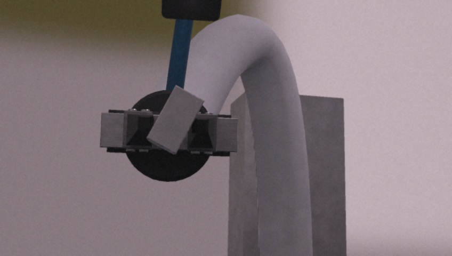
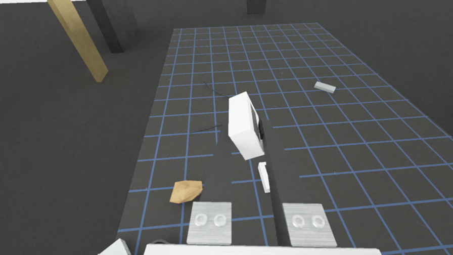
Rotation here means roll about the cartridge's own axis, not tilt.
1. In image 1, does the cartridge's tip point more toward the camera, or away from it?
toward
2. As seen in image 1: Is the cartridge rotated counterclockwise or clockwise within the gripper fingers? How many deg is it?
clockwise, 26.2°
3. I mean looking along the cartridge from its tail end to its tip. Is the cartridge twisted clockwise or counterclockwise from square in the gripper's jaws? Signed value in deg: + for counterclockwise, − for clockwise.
26.2
